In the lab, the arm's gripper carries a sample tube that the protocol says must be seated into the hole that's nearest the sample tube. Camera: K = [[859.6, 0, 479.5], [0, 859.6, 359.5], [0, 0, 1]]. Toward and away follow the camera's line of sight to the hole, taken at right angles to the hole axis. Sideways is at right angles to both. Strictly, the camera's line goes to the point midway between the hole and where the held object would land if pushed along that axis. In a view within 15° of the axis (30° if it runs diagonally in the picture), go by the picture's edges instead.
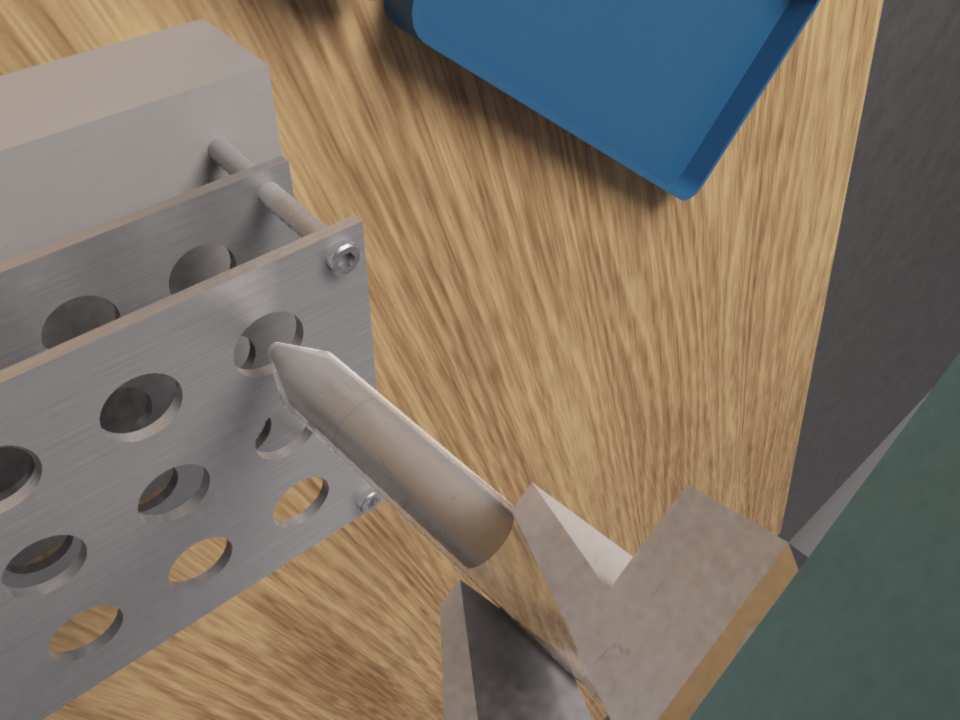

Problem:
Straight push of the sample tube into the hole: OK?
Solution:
No. Tilt the sample tube's tail end 3° left, pivoting on its tip. Then guide it straight in.
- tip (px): (274, 349)
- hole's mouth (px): (269, 344)
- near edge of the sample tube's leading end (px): (270, 345)
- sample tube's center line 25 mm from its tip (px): (354, 420)
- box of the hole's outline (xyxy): [233, 311, 303, 377]
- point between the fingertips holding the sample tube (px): (537, 580)
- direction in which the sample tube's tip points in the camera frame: [-0.69, -0.50, 0.52]
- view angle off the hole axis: 48°
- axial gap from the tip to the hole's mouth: 1.3 mm
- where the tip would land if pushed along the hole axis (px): (270, 345)
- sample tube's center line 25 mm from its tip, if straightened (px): (349, 427)
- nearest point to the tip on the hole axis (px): (272, 348)
